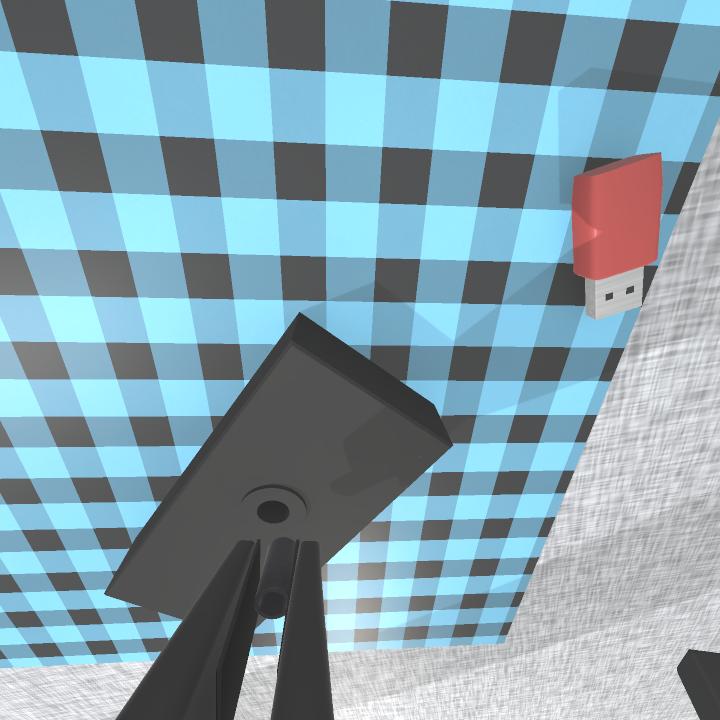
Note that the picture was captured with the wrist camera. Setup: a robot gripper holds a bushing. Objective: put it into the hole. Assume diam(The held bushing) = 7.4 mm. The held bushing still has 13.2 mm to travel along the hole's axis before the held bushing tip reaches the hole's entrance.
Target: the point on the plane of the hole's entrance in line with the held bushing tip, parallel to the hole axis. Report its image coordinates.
[289, 507]

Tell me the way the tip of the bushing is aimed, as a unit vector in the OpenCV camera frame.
[-0.08, -0.17, 0.98]

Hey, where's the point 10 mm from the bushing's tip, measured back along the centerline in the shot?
[277, 582]

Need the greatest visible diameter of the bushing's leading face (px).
31

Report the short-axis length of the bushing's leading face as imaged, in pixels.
27

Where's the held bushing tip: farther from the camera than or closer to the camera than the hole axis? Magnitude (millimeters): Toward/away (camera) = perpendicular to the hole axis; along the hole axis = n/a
2.6 mm closer

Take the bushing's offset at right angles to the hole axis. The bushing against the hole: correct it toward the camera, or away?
away

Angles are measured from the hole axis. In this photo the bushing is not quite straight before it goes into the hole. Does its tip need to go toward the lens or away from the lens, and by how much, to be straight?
Toward the lens, 17°

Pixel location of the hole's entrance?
[273, 512]

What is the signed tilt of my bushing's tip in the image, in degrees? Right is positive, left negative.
2°

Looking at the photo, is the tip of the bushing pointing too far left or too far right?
It's pointing too far right.
